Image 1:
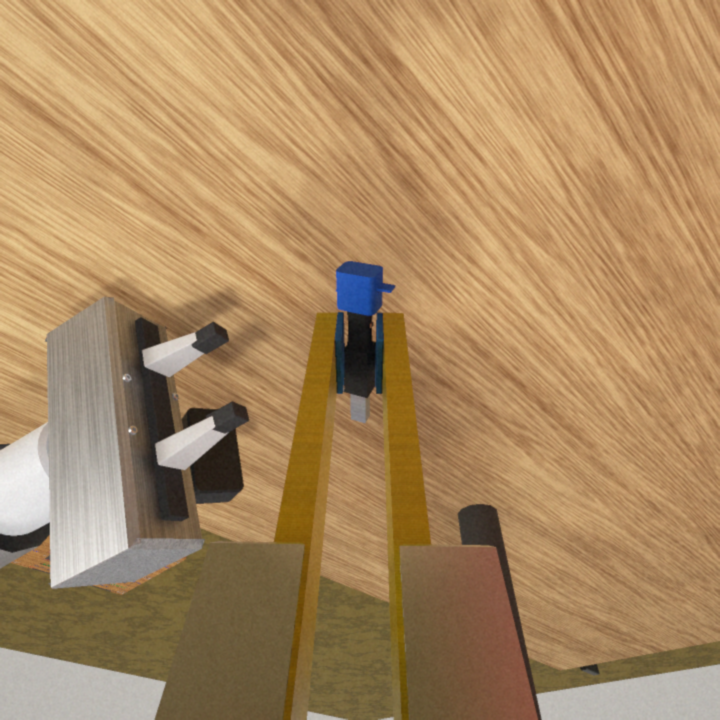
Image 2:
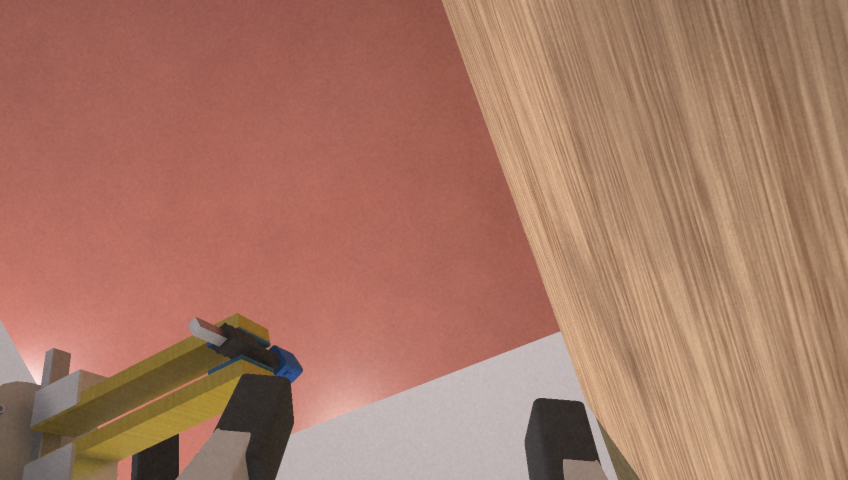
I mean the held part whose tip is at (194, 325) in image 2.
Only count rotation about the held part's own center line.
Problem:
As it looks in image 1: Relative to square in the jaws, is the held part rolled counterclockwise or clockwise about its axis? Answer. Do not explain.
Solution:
Clockwise
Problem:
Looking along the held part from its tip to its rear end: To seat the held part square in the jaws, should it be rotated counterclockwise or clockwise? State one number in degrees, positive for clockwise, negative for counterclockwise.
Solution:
22
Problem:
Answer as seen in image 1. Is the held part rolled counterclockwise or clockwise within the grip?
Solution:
Clockwise
